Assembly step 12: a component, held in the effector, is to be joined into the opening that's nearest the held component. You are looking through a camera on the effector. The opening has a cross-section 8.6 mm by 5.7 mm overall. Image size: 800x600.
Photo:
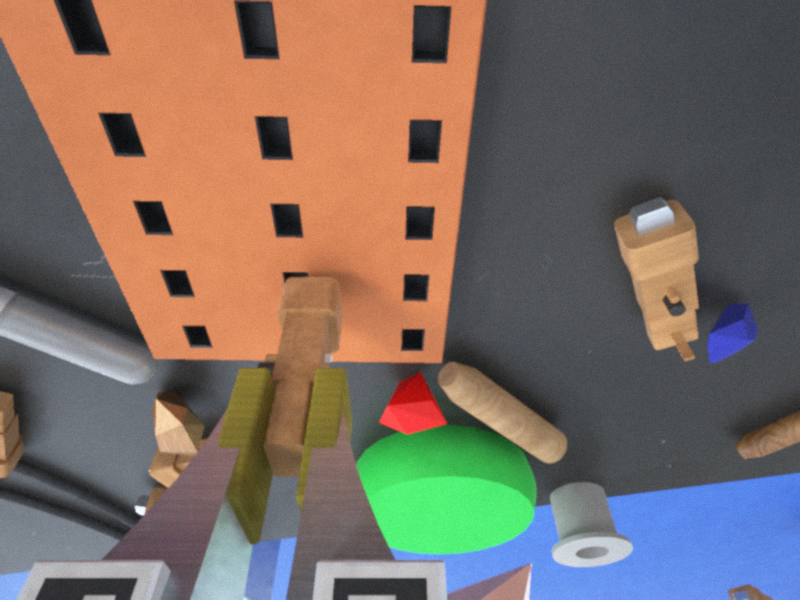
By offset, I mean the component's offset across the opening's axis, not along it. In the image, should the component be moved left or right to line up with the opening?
Left
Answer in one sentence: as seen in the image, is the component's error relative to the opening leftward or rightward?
Its error is rightward.
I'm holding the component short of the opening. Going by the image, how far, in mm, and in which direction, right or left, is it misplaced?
5 mm, right
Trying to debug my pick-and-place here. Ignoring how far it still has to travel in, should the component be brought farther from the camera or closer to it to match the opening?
Farther
